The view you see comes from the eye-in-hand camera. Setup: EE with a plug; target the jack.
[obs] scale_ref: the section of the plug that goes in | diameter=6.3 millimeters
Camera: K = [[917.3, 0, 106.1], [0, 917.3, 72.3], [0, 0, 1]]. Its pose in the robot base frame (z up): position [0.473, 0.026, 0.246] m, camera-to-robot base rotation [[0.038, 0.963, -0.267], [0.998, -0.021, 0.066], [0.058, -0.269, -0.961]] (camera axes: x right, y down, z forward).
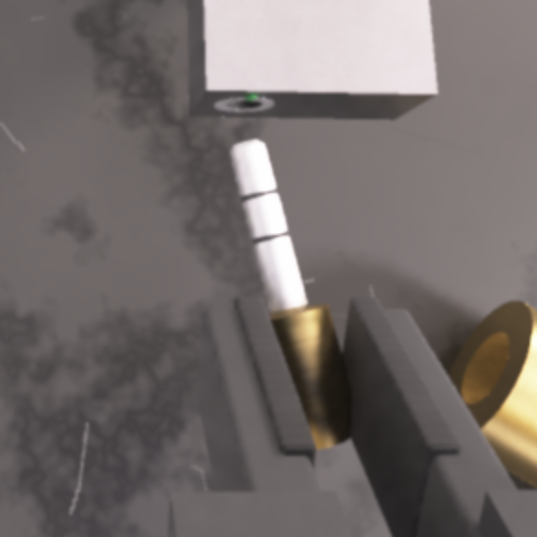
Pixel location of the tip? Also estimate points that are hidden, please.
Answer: [245, 143]
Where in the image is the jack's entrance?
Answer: [244, 104]
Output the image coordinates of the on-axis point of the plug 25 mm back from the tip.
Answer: [282, 283]
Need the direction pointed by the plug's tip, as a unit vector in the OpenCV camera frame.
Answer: [-0.22, -0.95, 0.21]
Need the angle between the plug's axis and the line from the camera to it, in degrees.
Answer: 84°
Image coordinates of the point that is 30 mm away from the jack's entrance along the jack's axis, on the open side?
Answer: [250, 271]
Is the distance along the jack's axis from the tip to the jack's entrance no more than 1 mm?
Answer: No
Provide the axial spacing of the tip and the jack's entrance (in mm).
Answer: 7.8 mm
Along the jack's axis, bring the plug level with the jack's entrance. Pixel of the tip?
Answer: [243, 100]
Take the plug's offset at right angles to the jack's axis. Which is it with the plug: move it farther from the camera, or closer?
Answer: Move it farther from the camera, 3.0 mm.
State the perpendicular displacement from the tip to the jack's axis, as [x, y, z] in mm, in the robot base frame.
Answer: [0.0, 0.6, -2.9]
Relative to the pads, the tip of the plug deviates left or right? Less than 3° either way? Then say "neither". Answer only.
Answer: Left
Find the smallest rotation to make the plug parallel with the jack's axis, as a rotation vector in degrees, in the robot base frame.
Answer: [0, -2, -13]
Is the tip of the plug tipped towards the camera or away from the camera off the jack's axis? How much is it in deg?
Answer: Towards, 5°
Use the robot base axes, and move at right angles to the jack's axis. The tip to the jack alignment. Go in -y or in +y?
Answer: +y
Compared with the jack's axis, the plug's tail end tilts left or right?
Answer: Right
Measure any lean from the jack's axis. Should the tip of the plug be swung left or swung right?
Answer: It should be swung right.
